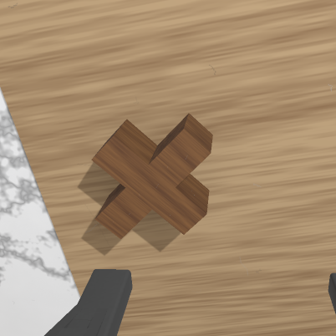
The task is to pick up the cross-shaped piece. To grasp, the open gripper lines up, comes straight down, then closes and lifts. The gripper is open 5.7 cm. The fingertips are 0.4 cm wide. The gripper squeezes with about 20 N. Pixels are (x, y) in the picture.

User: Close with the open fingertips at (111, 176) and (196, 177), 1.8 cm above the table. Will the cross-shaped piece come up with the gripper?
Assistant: Yes.
